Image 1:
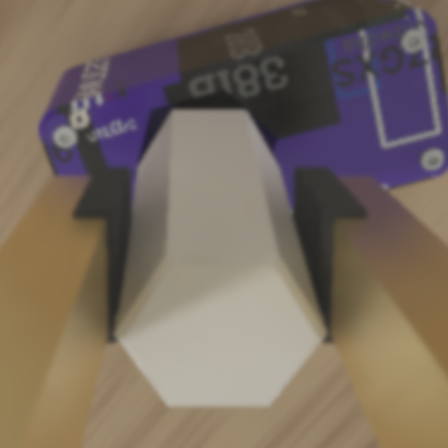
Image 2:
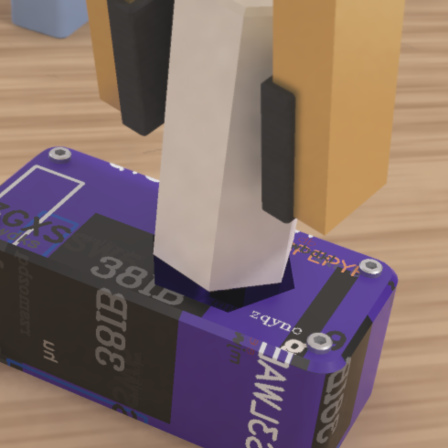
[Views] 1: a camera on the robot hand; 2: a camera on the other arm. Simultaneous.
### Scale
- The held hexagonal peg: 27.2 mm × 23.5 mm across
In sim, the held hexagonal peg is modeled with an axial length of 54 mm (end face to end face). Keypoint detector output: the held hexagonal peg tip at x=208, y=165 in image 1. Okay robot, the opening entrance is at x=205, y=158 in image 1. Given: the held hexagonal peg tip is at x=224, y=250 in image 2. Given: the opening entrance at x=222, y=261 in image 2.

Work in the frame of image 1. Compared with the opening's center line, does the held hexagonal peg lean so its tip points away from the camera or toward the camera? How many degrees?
0°

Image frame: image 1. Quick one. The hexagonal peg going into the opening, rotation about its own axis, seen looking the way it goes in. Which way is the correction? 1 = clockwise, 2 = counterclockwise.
2

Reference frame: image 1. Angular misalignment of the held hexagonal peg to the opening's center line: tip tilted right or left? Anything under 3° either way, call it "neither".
neither

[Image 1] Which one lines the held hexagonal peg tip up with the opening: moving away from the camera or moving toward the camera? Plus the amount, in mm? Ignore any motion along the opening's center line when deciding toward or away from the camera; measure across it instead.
0.8 mm toward

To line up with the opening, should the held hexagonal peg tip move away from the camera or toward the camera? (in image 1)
toward
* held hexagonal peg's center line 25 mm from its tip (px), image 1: x=212, y=227
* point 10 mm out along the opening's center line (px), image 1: x=207, y=179
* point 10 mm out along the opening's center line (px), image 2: x=227, y=217
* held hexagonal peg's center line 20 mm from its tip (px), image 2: x=236, y=158
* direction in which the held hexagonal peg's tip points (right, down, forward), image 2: [-0.13, 0.73, 0.67]
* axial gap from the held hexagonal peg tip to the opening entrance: 1.8 mm
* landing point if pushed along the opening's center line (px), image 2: x=223, y=258
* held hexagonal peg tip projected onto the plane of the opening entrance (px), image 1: x=207, y=161

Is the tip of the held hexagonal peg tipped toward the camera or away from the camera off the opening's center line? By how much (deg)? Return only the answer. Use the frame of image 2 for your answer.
0°

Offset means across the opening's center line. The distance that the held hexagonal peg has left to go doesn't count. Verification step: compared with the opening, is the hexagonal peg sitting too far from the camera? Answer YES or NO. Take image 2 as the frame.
YES

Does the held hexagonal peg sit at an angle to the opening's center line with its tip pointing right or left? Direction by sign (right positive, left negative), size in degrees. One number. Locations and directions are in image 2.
-1

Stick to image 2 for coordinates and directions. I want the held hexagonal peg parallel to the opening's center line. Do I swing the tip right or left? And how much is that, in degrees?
1° right
